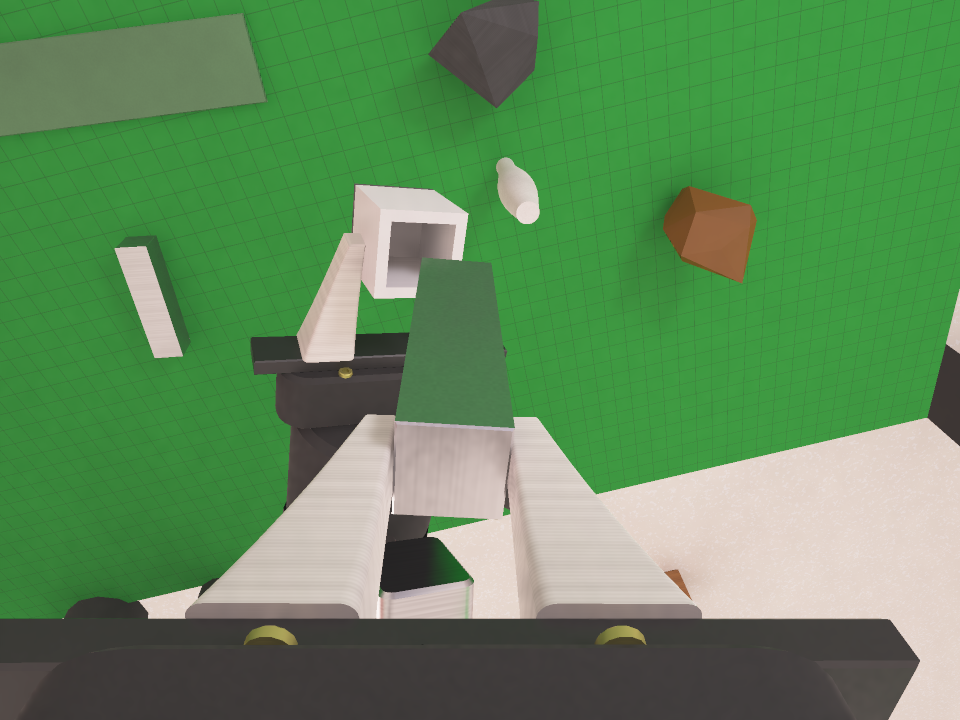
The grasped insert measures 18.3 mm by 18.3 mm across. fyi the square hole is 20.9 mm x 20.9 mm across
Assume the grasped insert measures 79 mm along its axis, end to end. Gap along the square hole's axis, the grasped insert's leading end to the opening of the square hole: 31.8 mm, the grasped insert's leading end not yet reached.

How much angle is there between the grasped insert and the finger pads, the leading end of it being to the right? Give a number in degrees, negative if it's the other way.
0.0

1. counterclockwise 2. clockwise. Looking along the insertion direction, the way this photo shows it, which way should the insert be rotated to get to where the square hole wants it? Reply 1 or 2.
2

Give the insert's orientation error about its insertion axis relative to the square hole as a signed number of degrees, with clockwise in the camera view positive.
-3.5°

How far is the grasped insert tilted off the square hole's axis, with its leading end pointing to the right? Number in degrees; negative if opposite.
21.1

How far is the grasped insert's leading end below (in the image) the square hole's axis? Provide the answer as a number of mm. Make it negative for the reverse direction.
-0.2

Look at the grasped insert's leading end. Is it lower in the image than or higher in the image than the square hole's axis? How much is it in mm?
0.2 mm higher

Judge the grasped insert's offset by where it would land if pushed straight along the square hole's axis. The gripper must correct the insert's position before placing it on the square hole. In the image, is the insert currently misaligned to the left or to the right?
To the left

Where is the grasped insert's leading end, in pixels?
(454, 292)

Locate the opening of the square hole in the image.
(421, 256)

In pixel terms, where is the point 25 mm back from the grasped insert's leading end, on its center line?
(453, 331)

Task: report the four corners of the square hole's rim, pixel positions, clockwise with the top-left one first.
(391, 221), (456, 224), (448, 287), (385, 287)

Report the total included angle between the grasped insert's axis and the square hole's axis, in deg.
21.1
